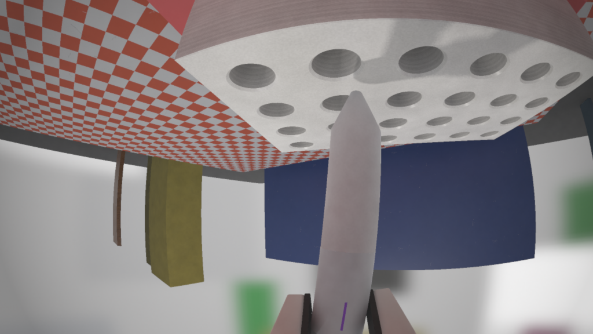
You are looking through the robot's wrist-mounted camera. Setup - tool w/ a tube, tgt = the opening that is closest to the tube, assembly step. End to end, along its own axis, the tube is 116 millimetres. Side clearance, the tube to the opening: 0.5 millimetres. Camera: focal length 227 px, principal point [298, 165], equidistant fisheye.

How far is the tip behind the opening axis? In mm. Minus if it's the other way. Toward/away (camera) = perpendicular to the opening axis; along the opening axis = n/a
8
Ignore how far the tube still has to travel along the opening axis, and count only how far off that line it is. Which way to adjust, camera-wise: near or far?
Near.
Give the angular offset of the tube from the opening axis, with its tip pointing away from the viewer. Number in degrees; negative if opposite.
4
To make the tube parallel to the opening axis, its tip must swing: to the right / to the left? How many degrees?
left, 7 degrees
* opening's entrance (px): [336, 66]
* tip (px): [356, 93]
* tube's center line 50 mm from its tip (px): [350, 227]
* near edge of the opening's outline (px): [333, 51]
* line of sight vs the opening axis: 55 degrees
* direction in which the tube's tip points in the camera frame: [0.11, -0.96, 0.24]
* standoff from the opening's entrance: 8 mm
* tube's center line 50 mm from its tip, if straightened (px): [367, 227]
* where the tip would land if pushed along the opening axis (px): [353, 75]
